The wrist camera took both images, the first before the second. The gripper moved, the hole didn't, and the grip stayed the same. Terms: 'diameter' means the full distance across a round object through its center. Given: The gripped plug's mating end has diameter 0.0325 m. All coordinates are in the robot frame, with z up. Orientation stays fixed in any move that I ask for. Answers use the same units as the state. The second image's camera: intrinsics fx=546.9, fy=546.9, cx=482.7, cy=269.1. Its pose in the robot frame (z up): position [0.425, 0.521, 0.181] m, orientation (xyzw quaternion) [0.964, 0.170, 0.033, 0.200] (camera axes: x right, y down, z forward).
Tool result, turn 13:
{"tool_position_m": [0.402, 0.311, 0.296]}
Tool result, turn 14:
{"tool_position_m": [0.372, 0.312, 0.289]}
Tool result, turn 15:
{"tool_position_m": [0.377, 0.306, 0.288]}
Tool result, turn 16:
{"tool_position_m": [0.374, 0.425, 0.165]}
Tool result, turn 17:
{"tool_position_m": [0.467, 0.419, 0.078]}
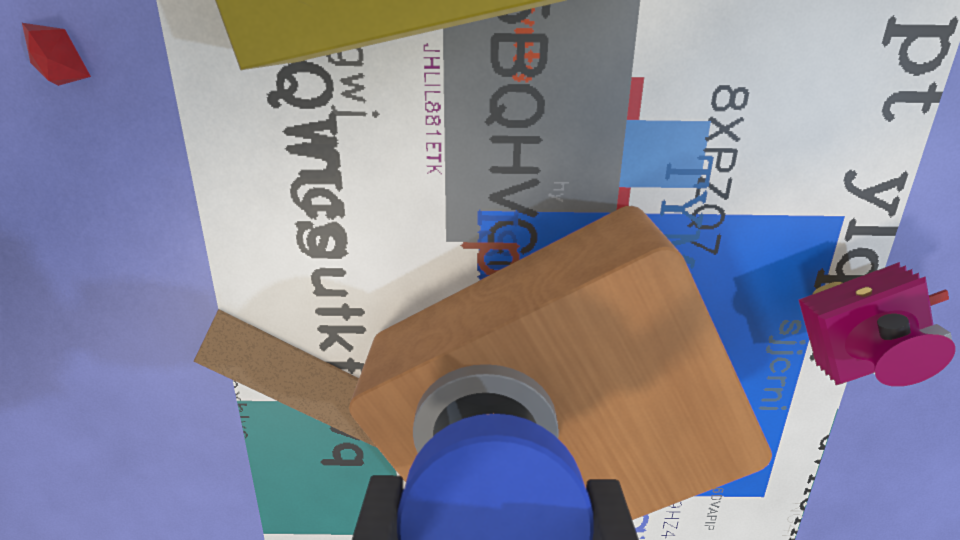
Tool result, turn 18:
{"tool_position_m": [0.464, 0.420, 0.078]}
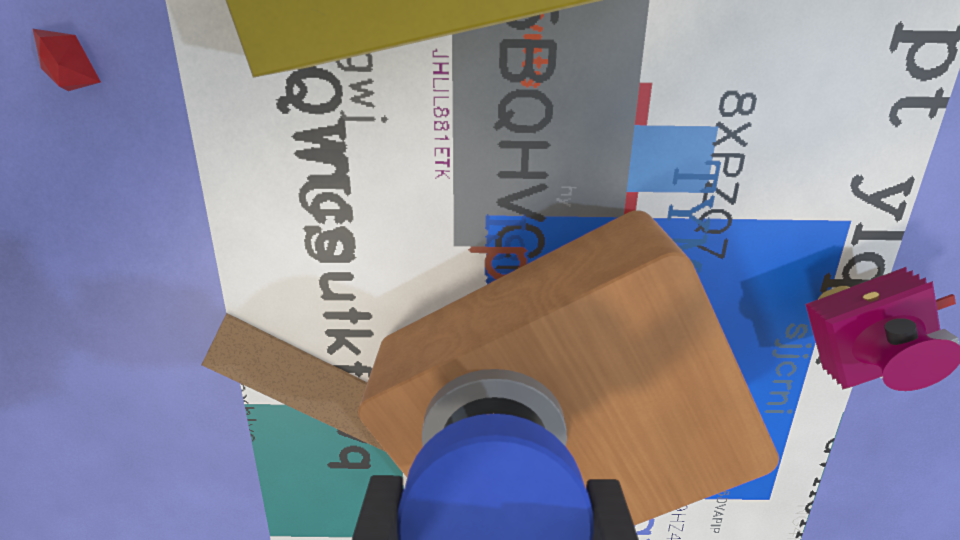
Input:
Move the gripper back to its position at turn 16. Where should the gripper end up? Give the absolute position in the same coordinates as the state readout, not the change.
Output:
[0.374, 0.425, 0.165]
